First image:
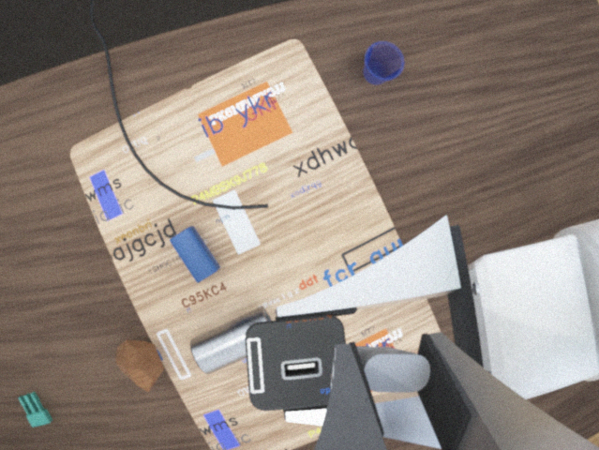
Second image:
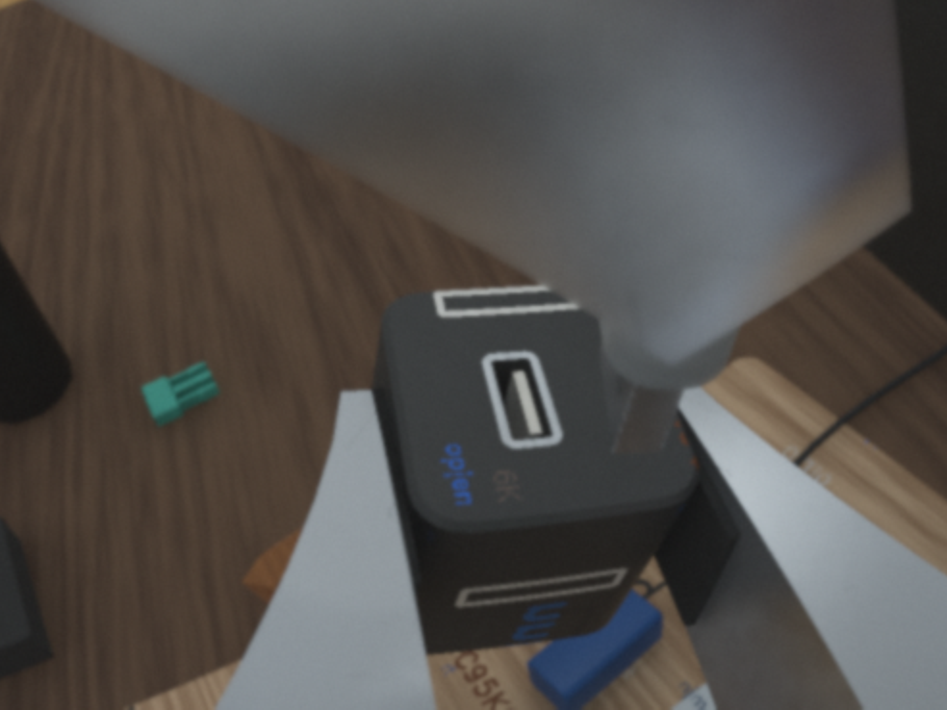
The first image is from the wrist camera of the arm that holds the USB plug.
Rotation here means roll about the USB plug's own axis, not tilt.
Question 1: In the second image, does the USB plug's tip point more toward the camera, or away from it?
Away
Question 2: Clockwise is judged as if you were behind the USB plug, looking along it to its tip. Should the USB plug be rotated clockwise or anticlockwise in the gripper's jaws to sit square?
Anticlockwise
